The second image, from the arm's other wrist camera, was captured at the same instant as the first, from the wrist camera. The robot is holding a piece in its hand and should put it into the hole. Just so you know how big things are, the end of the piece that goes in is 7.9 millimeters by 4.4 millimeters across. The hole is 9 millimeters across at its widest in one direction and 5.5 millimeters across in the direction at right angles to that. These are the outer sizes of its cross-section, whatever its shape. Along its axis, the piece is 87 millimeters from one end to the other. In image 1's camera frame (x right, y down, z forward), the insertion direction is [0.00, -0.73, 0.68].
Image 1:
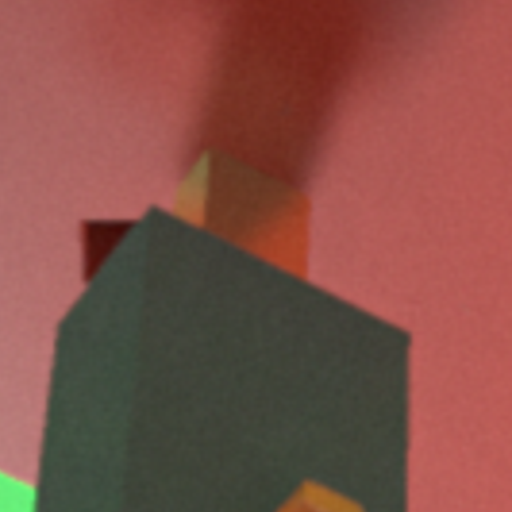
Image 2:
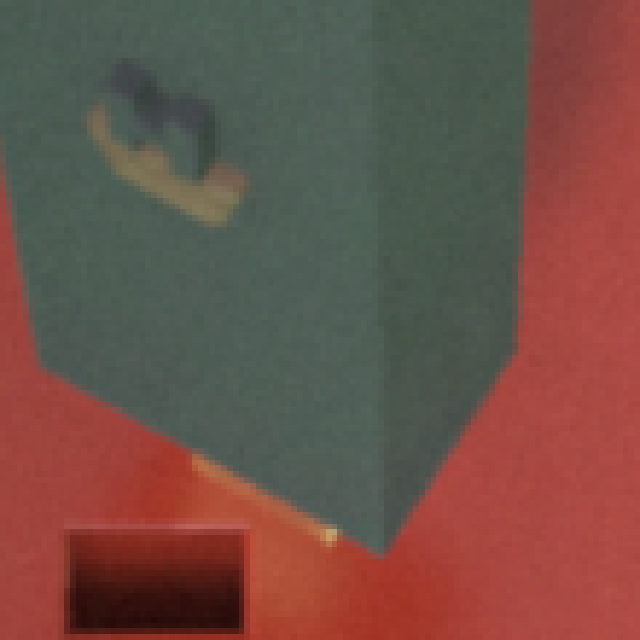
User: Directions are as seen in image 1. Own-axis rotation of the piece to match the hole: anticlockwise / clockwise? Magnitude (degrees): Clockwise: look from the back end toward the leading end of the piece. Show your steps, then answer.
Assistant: Across its leading end, its midline runs from [192, 165] to [294, 217]
Matched to the hole, that would run from [184, 190] to [303, 193]
So it's rolled about 32° clockwise
So: Anticlockwise, 32°
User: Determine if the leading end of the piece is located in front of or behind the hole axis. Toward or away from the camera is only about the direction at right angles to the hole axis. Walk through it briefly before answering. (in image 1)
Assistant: Image 1: leading end at [243, 191], hole at [149, 252]
Image 2: leading end at [285, 473], hole at [156, 580]
Let g be the gap along the axis, d the offset away from image 1's camera, and s the offset to the right in image 1
s ≈ 6.2 mm
In image 1 it looks -4.2 mm out along the axis: 0.65 g + 0.76 d - 0.02 s = -4.2
In image 2 it looks 5.1 mm out along the axis: 0.38 g - 0.92 d - 0.05 s = 5.1
Solving: g = 0.4 mm, d = -5.7 mm
So: In front
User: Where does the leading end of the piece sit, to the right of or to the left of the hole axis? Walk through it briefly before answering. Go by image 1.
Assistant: Leading end at [243, 191], hole at [149, 252]
Gap along the axis ≈ 0.3 mm
Pushed straight in, it lands at [243, 188]
Its miss has a component of 92.6 px to the right
Scale that way ≈ 14.89 px/mm
Offset = 92.6 / 14.89 = 6.2 mm
So: Right
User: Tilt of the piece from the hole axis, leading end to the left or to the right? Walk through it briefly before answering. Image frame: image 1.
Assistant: Leading end at [243, 191]
20 mm back along its center line: [228, 398]
If it were straight, that would be at [243, 397]
The difference has a component of 14.7 px to the left
At about 16.08 px/mm, that's 14.7 / 16.08 = 0.9 mm
Its back end leans asin(0.9 / 20) = 3° that way, so its leading end points to the right
So: Right
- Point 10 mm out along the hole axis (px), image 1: [146, 351]
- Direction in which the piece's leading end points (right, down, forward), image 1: [0.05, -0.73, 0.68]
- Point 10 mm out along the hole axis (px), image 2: [154, 499]
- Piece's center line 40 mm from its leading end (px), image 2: [258, 93]
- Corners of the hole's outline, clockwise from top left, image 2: [65, 529], [247, 528], [247, 632], [64, 632]
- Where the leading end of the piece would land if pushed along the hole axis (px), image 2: [284, 476]
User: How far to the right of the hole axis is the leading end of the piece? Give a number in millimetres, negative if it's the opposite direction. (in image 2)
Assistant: 6.3
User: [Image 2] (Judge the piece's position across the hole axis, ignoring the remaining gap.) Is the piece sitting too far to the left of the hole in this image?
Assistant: No
